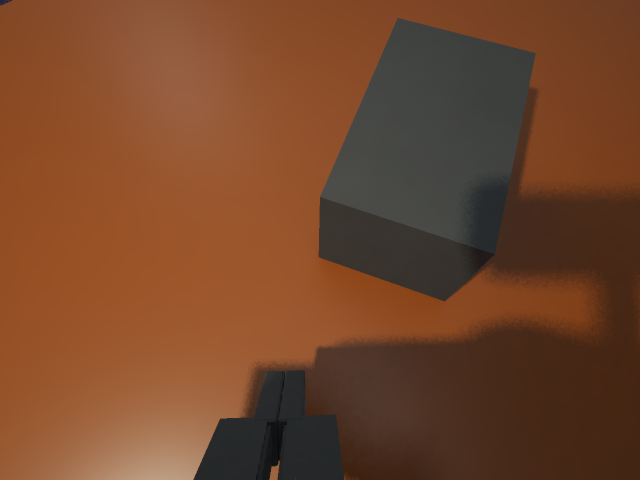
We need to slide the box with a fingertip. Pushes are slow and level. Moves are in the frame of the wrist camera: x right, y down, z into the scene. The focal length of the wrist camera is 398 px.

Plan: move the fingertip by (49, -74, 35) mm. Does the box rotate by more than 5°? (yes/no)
no

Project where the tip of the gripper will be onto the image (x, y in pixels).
(403, 191)

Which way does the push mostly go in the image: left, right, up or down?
up
